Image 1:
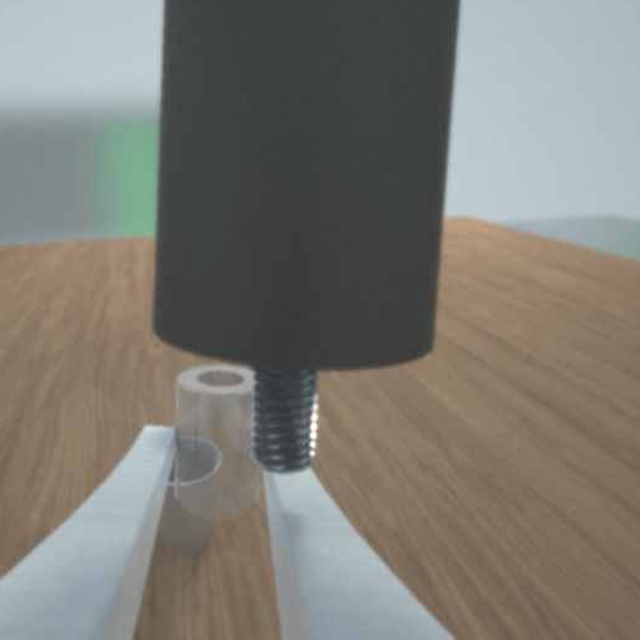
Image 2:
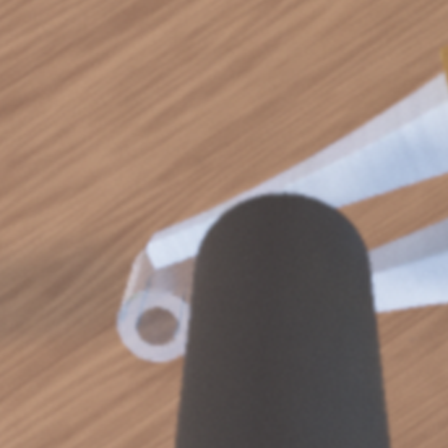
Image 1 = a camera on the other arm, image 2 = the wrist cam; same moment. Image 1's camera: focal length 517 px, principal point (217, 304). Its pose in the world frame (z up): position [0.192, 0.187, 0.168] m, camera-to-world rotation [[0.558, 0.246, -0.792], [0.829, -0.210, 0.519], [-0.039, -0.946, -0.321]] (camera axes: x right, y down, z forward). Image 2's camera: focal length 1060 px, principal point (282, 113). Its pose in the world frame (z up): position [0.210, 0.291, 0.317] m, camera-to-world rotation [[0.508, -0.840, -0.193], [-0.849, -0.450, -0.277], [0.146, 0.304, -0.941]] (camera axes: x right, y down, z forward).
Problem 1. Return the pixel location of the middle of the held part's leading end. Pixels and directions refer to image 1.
(281, 459)
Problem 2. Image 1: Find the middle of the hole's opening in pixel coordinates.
(220, 378)
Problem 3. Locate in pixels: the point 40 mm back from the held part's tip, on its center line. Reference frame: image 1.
(299, 123)
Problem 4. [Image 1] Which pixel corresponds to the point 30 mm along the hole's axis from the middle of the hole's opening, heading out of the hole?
(225, 213)
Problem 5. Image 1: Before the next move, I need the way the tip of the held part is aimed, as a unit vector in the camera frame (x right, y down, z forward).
[-0.03, 0.98, 0.19]
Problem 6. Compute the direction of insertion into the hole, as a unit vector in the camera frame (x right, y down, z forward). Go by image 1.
[-0.03, 0.98, 0.19]
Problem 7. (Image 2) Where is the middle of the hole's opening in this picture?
(157, 326)
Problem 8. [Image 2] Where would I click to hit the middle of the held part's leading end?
(282, 236)
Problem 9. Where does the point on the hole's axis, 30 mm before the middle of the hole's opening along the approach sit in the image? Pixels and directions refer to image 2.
(138, 412)
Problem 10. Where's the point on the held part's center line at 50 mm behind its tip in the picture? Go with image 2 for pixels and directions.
(282, 374)
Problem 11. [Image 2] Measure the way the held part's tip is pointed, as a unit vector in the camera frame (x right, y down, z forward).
[0.00, -0.30, 0.95]
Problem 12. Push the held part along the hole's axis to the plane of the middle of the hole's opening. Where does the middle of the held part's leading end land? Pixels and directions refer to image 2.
(282, 234)
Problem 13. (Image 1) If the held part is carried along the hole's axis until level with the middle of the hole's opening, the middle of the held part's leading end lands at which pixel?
(280, 463)
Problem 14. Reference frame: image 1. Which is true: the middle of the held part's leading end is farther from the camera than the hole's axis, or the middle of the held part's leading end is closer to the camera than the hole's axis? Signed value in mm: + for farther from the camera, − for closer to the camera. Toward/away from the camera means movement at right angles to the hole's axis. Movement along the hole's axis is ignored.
-30.7
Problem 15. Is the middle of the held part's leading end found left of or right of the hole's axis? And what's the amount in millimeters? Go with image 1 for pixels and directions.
right, 9.5 mm
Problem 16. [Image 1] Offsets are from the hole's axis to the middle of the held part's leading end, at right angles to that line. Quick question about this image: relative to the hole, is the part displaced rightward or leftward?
It's displaced rightward.
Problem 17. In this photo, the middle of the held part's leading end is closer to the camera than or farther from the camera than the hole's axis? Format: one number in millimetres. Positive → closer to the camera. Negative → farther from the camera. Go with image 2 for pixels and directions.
+23.1
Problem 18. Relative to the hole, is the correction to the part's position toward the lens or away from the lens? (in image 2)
Away from the lens
